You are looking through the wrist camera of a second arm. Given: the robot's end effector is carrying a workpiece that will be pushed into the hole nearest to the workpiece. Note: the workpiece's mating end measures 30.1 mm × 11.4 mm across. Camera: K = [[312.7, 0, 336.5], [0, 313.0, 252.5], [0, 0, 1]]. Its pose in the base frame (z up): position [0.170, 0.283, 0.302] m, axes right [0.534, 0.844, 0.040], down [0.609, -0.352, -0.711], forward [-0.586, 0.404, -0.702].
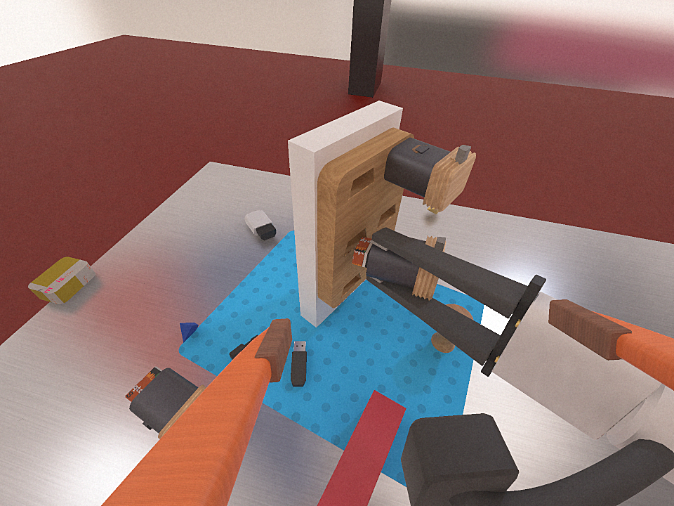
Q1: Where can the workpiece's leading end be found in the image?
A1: (357, 248)

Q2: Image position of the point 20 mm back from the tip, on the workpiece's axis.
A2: (380, 254)

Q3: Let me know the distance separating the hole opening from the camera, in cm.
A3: 27.4 cm

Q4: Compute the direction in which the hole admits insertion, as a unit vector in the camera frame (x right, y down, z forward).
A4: [-0.77, -0.47, 0.43]

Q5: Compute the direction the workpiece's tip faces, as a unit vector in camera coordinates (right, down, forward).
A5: [-0.94, -0.25, 0.25]

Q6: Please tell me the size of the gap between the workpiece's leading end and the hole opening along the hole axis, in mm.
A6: 7.0

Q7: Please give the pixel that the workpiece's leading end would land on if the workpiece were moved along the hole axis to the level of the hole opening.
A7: (351, 244)

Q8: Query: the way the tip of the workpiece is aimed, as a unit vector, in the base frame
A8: [-0.80, -0.60, -0.04]

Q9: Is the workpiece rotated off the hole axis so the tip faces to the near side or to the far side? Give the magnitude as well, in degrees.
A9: 12° to the near side

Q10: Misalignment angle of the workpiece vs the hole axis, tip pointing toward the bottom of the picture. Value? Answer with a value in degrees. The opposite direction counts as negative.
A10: 16

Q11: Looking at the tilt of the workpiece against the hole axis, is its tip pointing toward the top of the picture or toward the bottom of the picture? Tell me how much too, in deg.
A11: 16° down

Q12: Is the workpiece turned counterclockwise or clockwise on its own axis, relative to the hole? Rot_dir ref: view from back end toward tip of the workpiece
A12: clockwise

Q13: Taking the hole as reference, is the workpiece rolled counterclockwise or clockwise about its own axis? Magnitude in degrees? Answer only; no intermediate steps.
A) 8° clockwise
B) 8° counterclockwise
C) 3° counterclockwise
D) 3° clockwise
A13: A

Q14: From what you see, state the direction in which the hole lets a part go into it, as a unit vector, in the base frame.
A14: [-0.95, -0.31, 0.00]

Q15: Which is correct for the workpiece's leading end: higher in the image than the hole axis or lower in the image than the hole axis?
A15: lower

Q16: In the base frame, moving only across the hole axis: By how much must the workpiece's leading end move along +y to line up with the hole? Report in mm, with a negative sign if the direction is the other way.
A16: 7.1

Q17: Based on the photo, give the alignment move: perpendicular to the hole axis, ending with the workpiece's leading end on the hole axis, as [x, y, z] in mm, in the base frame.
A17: [-2.3, 7.1, -0.5]

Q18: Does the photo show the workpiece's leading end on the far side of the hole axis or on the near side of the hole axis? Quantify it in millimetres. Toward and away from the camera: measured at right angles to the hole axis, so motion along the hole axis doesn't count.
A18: 5.4 mm to the near side
